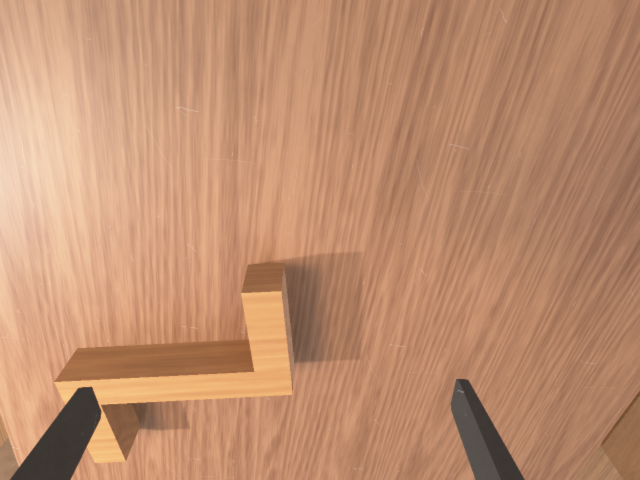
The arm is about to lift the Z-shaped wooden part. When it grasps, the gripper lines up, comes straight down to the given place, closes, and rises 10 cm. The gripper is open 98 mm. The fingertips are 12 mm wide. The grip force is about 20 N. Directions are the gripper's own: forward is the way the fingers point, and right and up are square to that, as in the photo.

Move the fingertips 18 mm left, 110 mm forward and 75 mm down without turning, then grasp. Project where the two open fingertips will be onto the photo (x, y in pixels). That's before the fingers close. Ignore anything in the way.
[182, 334] and [347, 331]

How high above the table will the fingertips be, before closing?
42 mm

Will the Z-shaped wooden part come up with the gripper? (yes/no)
no

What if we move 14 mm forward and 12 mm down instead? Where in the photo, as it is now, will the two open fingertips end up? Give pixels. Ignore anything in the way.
[127, 387] and [433, 380]
